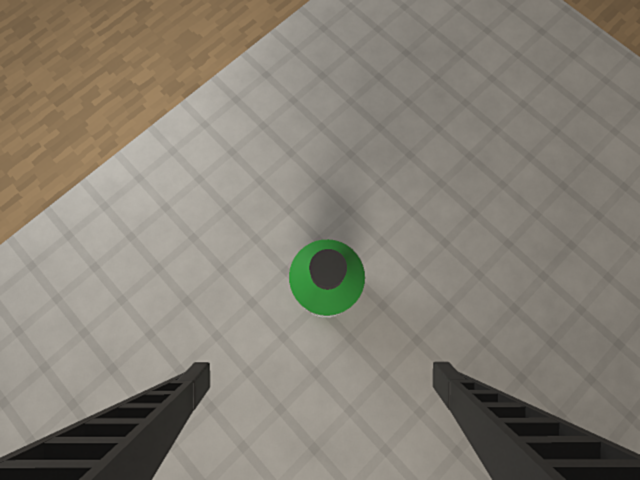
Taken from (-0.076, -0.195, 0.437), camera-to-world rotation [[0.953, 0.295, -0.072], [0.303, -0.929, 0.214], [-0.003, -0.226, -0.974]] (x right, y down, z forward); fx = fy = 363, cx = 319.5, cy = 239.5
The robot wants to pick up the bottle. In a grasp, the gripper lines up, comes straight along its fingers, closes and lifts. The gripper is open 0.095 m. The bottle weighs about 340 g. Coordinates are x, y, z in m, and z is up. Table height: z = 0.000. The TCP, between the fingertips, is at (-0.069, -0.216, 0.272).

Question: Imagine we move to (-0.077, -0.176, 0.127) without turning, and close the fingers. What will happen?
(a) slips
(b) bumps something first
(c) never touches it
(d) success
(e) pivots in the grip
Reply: a
